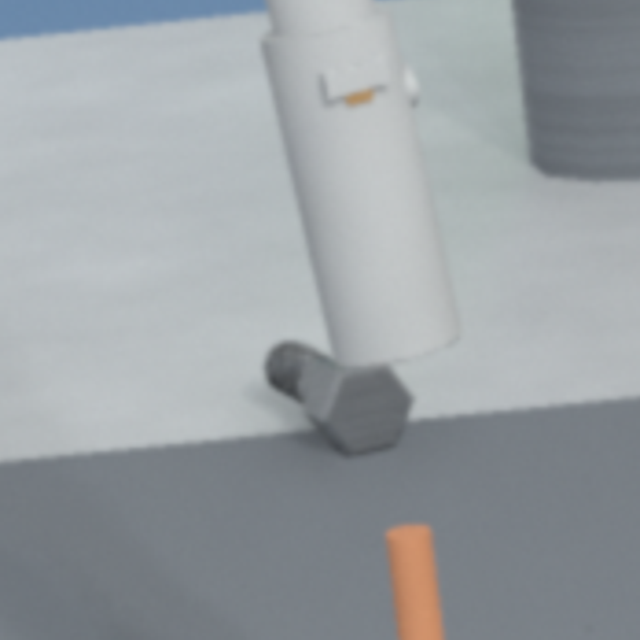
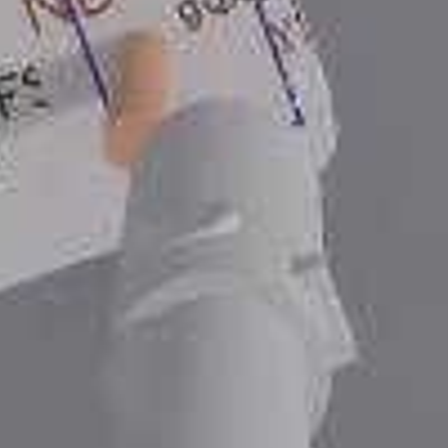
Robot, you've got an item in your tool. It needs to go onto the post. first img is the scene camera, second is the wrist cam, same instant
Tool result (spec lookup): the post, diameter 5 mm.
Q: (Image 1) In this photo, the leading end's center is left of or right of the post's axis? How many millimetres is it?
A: Right, 1 mm
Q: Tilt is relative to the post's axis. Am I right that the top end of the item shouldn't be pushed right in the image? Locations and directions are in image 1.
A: No
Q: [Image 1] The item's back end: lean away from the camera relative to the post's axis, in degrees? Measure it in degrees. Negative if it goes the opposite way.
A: 1
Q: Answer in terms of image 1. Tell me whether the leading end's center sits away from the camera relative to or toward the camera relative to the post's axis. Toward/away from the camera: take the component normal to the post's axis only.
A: Toward
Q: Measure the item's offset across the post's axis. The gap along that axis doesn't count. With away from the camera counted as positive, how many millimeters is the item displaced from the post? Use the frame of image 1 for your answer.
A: -8 mm
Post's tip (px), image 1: (408, 532)
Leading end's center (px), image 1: (398, 347)
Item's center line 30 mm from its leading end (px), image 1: (336, 75)
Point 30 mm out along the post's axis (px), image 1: (376, 268)
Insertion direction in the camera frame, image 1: [0.13, 0.95, 0.27]
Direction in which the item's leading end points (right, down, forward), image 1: [0.23, 0.94, 0.24]
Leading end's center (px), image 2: (224, 186)
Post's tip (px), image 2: (131, 142)
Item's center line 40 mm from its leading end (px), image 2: (217, 405)
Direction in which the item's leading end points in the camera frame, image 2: [0.05, -0.31, 0.95]
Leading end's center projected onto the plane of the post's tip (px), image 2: (222, 120)
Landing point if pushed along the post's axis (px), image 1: (422, 551)
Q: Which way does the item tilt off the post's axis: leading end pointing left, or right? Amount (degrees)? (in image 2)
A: Right, 1°
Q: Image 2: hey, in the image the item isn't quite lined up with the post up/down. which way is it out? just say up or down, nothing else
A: up
